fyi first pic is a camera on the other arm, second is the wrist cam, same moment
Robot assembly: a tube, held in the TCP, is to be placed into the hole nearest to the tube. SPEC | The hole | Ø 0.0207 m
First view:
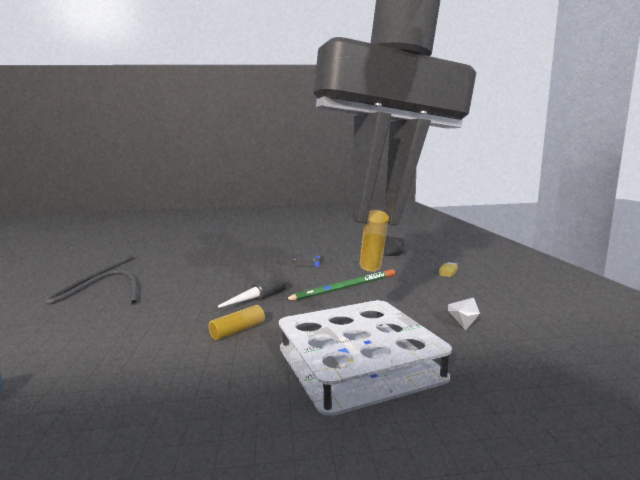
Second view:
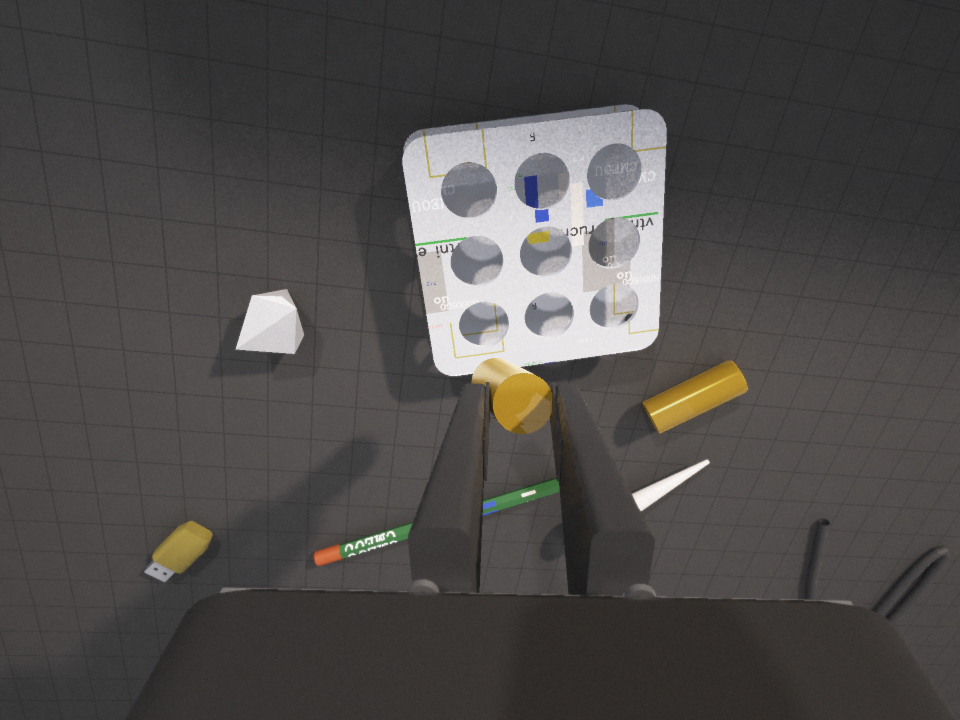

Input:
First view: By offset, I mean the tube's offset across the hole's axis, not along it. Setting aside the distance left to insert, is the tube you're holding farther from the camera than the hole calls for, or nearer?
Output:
Farther

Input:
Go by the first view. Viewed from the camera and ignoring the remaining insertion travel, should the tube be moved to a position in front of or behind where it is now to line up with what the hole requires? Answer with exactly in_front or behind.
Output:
in_front

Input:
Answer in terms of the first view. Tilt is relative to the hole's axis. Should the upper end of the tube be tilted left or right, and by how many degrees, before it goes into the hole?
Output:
Left, 6 degrees

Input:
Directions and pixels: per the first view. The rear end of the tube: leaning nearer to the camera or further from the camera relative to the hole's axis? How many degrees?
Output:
nearer, 21°

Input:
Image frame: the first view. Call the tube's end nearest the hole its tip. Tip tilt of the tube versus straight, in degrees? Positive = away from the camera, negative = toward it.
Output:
+21°

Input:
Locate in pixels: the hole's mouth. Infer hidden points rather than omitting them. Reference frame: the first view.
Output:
(371, 313)

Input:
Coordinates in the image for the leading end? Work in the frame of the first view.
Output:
(370, 265)

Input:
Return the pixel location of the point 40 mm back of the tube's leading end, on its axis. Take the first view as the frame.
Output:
(376, 223)

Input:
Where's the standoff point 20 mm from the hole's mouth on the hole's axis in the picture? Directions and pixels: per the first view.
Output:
(372, 289)

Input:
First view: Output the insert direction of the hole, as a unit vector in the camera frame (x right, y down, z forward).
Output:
[0.02, 0.97, 0.24]

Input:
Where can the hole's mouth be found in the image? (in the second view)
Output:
(484, 325)

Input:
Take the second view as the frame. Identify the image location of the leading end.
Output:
(495, 381)

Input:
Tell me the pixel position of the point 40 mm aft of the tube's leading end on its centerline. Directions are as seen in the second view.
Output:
(518, 399)

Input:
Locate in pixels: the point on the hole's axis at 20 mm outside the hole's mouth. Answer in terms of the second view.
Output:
(489, 346)

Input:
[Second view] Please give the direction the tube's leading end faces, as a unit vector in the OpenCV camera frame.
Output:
[-0.14, -0.09, 0.99]

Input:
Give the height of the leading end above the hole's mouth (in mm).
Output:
39.0 mm

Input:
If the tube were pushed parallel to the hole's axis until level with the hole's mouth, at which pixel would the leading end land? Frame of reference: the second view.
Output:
(483, 334)

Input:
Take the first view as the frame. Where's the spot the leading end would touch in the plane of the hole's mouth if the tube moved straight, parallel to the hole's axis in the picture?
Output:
(370, 310)

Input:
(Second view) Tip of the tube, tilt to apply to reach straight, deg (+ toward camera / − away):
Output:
21°

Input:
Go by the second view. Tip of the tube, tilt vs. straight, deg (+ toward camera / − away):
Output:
-21°
